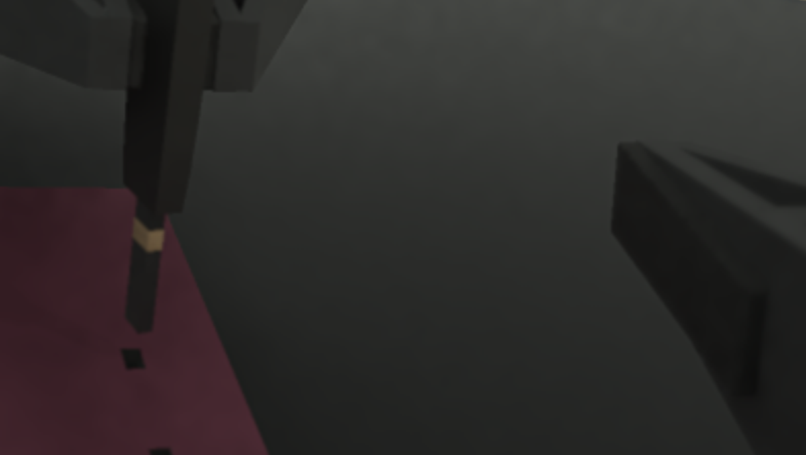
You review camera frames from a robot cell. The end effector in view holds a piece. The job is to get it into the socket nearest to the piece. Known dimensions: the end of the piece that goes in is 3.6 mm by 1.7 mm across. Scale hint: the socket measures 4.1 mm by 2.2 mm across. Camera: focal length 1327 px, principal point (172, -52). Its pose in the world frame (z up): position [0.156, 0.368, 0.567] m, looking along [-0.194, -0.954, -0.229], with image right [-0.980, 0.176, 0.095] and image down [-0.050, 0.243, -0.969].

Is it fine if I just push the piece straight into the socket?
No. Turn the piece 15° clockwise, as seen from its top. Then push it straight in.

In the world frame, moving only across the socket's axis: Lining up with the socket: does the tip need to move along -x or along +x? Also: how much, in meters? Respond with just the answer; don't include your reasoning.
+x, 0.0002 m

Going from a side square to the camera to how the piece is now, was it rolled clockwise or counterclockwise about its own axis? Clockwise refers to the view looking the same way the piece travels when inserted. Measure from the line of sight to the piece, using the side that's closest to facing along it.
counterclockwise

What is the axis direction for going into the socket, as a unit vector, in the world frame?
[0.00, 0.00, -1.00]

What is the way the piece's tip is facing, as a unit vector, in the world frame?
[0.01, 0.00, -1.00]
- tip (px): (138, 324)
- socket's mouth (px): (133, 358)
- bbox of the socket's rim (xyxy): [120, 348, 146, 369]
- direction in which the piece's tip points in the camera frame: [-0.10, 0.97, 0.23]
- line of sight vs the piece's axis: 61°
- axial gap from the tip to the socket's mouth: 0.0041 m
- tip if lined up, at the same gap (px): (136, 324)
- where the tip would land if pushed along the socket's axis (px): (134, 359)
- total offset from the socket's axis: 0.0002 m
